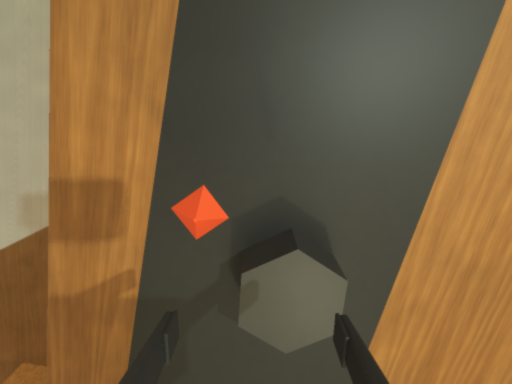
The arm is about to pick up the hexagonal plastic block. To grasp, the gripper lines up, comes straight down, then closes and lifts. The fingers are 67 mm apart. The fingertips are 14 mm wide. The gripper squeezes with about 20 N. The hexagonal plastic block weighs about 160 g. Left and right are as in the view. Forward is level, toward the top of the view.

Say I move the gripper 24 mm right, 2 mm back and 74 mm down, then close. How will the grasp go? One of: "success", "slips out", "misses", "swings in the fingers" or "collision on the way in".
slips out
